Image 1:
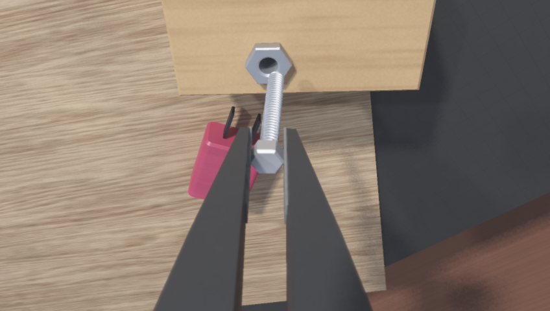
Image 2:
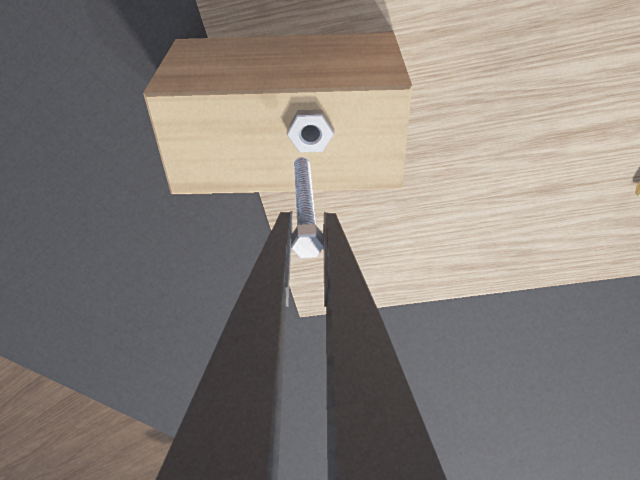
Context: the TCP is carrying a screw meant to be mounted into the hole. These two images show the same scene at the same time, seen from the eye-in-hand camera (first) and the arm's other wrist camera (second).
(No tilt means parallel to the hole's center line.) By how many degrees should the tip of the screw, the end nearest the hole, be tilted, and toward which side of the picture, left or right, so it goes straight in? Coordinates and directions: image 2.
4° to the right
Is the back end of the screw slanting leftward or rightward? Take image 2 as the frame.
It slants rightward.
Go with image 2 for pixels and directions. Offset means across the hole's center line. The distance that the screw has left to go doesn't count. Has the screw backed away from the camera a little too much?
Yes
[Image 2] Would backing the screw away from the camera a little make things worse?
Yes
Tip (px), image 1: (276, 77)
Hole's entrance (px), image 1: (268, 67)
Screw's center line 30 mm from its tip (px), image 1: (269, 140)
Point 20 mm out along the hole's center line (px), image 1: (267, 102)
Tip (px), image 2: (301, 163)
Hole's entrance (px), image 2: (310, 134)
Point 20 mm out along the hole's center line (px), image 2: (309, 168)
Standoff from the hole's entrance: 12 mm
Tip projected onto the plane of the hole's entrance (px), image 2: (302, 143)
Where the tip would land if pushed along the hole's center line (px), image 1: (276, 58)
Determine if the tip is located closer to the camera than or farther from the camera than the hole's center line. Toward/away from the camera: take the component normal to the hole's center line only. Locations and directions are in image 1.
Closer
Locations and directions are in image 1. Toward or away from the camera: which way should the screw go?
Away from the camera
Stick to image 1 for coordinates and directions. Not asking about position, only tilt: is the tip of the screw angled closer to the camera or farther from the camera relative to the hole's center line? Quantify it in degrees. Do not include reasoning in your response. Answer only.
0 degrees
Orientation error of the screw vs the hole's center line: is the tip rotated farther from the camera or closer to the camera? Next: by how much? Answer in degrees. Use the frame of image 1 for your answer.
0 degrees
